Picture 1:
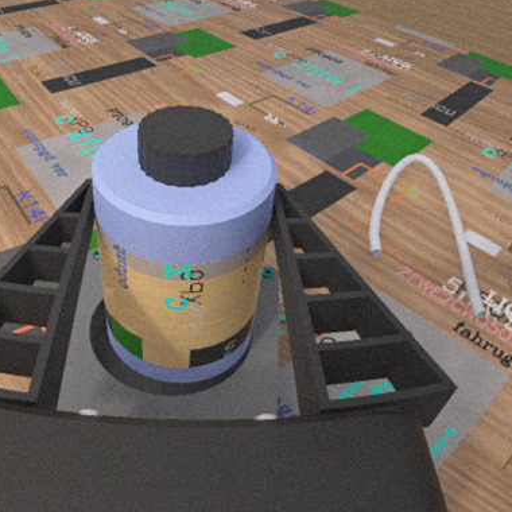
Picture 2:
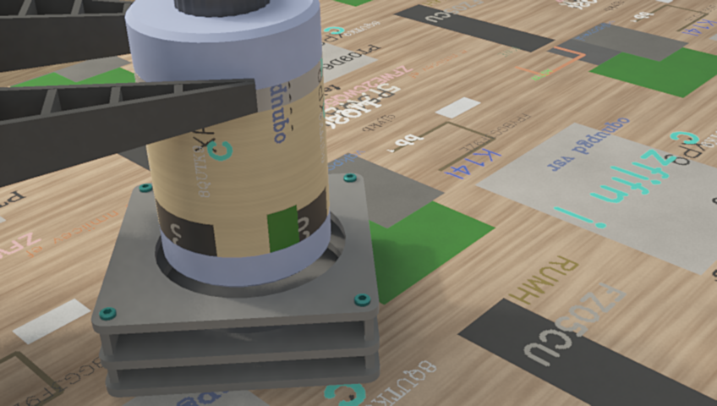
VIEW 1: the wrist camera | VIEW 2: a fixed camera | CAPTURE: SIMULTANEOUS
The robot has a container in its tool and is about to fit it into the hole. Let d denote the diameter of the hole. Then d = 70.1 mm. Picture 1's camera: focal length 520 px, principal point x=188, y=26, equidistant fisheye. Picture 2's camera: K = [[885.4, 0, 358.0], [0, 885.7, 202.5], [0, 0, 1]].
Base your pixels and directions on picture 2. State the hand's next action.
Move the container 4 mm away from the camera. Then push it straight in.
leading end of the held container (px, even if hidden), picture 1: x=179, y=327
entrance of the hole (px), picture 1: x=171, y=328
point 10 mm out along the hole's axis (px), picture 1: x=171, y=314
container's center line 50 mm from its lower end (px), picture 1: x=182, y=246
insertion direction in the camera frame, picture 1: [-0.02, 0.94, 0.34]
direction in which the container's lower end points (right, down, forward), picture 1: [-0.03, 0.94, 0.34]
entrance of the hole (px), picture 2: x=250, y=240
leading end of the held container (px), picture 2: x=248, y=240
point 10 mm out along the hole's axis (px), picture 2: x=248, y=217
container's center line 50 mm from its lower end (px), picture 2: x=235, y=116
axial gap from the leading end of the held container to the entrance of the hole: 2 mm
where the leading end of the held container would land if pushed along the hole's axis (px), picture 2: x=248, y=246
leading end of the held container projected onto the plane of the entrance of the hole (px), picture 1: x=179, y=330
